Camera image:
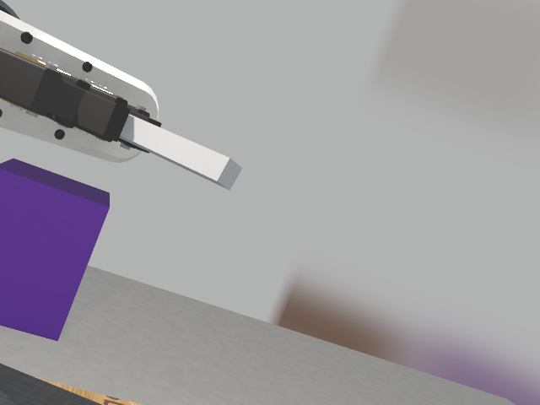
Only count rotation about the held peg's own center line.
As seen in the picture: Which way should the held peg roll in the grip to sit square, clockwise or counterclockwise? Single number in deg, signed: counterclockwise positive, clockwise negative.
10
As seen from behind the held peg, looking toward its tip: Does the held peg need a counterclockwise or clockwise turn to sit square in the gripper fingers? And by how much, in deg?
clockwise, 10°
